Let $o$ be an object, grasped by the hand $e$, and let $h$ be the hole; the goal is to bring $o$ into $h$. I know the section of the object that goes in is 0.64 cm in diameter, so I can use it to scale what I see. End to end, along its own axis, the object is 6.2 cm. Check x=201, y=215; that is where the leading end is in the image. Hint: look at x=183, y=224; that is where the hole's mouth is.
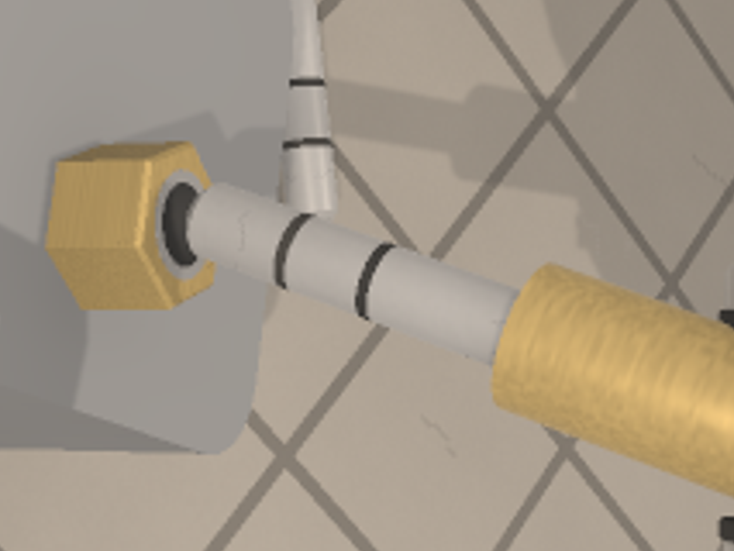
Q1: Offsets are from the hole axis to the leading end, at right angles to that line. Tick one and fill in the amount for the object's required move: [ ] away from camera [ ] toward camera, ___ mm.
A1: Away from camera, 2 mm
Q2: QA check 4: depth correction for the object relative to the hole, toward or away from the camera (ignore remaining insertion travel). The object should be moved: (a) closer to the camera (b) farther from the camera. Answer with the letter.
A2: b
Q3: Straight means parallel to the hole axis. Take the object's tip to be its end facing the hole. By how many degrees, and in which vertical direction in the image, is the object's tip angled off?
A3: 19° up
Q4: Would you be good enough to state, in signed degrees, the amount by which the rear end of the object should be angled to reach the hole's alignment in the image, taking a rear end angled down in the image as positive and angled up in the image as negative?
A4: -19°
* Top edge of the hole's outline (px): x=182, y=182
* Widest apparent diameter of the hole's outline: 85 px
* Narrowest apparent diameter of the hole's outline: 43 px
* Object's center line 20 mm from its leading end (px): x=414, y=294
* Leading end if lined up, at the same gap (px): x=211, y=224
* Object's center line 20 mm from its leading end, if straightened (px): x=427, y=211
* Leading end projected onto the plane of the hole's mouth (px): x=173, y=216
